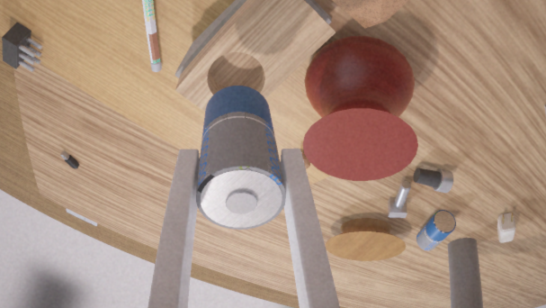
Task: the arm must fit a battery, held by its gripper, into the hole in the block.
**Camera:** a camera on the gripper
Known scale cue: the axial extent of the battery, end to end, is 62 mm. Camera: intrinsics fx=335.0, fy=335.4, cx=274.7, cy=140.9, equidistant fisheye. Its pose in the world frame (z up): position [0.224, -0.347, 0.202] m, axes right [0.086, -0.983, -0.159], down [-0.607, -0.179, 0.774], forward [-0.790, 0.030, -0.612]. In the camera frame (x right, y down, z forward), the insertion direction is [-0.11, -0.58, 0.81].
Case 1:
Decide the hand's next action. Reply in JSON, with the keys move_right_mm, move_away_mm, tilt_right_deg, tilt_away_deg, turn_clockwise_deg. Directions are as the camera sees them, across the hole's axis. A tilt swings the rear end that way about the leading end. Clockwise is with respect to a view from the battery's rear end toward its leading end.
{"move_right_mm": -0.1, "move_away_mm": 0.0, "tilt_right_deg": 0, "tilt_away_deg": 0, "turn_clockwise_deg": 0}
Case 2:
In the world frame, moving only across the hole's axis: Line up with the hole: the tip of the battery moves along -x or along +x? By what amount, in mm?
0.0 mm
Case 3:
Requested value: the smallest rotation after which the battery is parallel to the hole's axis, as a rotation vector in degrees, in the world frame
[0, 0, 0]
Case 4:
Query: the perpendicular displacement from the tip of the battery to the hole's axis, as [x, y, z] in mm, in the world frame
[0.0, 0.1, 0.0]
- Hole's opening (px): (236, 79)
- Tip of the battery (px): (237, 114)
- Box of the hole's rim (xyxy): [207, 52, 265, 104]
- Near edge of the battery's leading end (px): (236, 85)
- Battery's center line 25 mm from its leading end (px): (238, 143)
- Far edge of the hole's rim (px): (237, 104)
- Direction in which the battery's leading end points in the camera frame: [-0.11, -0.58, 0.81]
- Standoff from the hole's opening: 42.2 mm
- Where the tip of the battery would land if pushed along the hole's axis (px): (236, 79)
